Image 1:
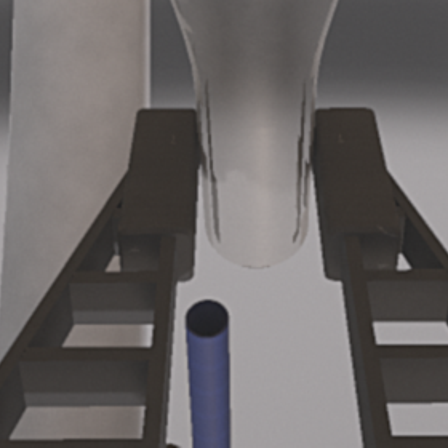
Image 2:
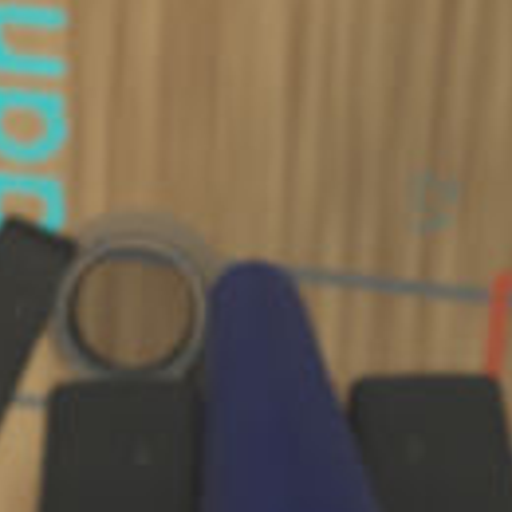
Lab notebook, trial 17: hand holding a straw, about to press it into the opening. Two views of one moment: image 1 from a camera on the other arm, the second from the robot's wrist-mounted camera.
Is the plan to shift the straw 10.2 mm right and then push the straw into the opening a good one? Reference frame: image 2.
Not yet. That move goes the wrong way. Swing the straw's back end 6.1 deg up in the image, pivoting on its tip. Shift the straw 10.2 mm left. Then guide it straight in.
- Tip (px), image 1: (207, 318)
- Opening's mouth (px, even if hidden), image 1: (256, 223)
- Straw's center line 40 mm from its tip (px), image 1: (211, 438)
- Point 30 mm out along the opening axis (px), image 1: (257, 325)
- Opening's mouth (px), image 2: (131, 311)
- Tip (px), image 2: (254, 309)
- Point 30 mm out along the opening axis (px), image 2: (129, 318)
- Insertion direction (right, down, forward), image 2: [-0.04, 0.11, 0.99]
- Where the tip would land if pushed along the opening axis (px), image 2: (236, 303)
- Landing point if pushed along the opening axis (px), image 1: (197, 196)
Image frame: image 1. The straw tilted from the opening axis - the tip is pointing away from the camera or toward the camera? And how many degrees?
Away, 6.2 deg
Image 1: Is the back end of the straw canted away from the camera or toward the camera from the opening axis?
Toward
